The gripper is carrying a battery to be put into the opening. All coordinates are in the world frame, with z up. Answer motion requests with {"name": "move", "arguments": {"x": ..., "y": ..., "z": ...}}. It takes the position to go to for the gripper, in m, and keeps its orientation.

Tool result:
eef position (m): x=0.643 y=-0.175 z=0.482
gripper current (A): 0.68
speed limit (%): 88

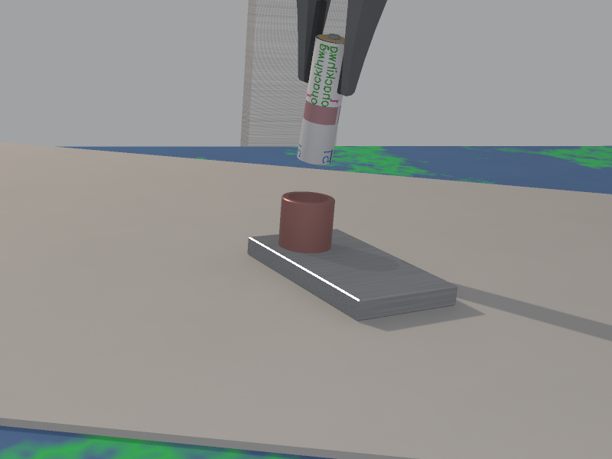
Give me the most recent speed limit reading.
88%

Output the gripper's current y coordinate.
-0.175 m

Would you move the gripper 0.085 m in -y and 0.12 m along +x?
{"name": "move", "arguments": {"x": 0.763, "y": -0.260, "z": 0.482}}
